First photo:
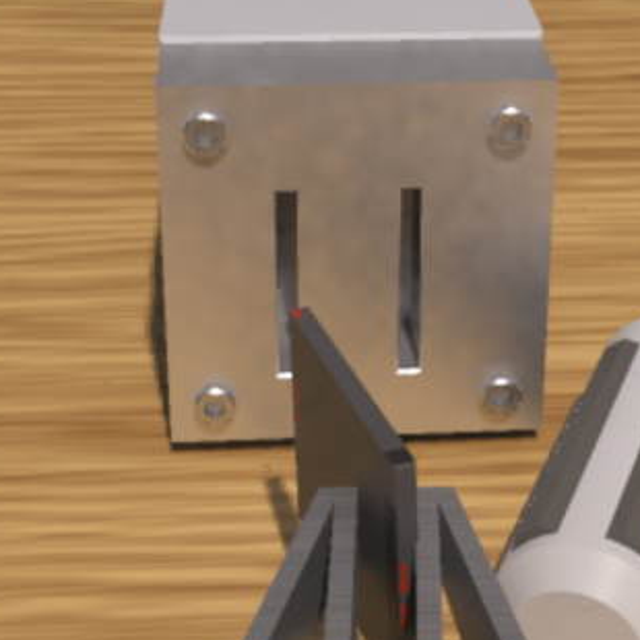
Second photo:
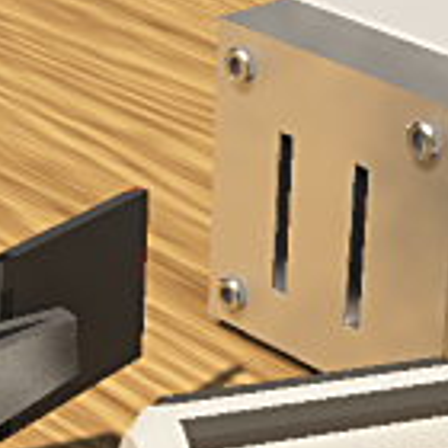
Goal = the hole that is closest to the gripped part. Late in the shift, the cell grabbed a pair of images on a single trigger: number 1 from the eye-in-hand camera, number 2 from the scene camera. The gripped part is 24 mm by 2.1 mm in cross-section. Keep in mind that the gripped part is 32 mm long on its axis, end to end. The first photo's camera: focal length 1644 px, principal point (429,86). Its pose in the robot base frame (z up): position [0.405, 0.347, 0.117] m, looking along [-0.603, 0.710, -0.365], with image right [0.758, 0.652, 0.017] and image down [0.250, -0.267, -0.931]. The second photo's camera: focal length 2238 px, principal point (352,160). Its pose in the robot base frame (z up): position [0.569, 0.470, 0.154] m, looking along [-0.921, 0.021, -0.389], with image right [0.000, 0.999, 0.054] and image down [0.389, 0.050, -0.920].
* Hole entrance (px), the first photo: (287,285)
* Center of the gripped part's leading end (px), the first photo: (302,412)
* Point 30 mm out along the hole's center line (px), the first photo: (290,426)
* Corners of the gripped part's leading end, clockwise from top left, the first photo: (287,308), (307,305), (316,511), (297,515)
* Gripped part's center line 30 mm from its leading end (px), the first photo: (400,574)
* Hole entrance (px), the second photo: (282,214)
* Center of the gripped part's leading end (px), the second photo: (140,272)
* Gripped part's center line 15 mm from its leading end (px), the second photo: (74,308)
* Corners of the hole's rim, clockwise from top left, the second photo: (279,132), (292,137), (284,295), (272,289)
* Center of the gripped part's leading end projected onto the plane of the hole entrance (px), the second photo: (288,217)
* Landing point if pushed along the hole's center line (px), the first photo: (298,285)

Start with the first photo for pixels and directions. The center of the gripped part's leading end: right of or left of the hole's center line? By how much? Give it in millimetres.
Right, 1 mm

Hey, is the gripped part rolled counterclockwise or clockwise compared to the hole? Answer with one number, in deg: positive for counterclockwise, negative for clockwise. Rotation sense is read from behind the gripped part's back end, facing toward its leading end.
+1.2

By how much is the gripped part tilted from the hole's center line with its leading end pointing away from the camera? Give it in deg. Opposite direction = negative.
+3.4

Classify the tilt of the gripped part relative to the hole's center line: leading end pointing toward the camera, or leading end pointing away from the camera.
Away
